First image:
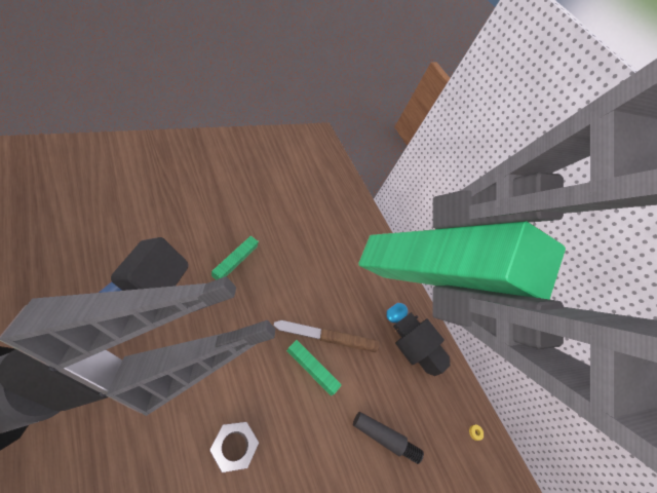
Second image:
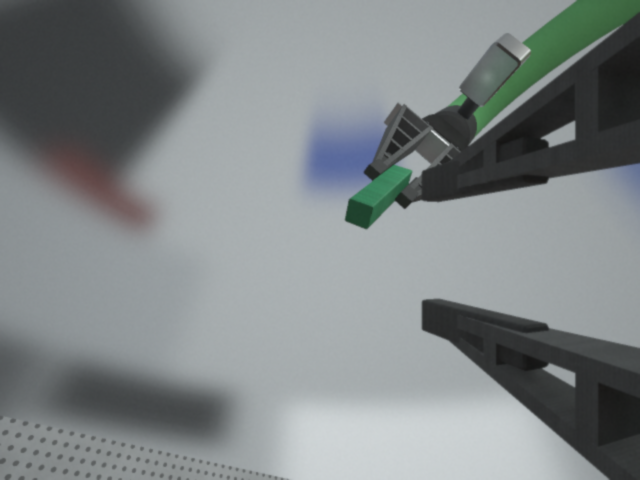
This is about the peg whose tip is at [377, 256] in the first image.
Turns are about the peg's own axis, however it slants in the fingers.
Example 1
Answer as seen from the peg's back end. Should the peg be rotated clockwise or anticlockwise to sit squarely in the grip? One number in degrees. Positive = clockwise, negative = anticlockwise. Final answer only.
-24
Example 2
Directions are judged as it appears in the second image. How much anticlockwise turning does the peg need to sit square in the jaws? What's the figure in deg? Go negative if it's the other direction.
-24
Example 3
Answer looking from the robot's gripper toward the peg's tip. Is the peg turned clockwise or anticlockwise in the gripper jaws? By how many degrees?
24° clockwise
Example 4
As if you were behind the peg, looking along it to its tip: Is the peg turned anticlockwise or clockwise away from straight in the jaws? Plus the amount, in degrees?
24° clockwise
